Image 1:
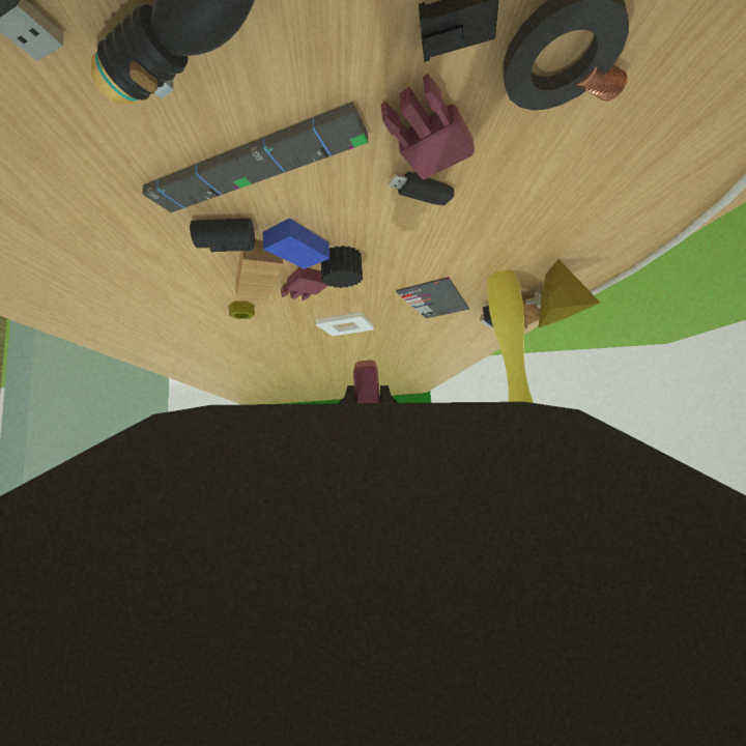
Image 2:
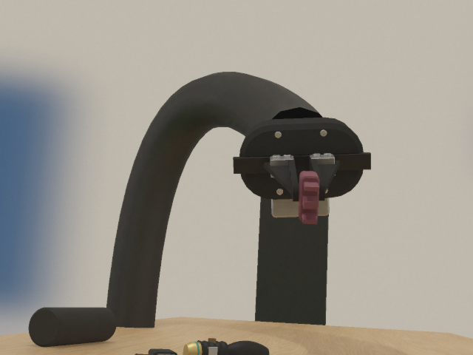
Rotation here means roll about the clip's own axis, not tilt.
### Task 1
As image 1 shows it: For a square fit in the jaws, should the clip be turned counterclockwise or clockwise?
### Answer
clockwise
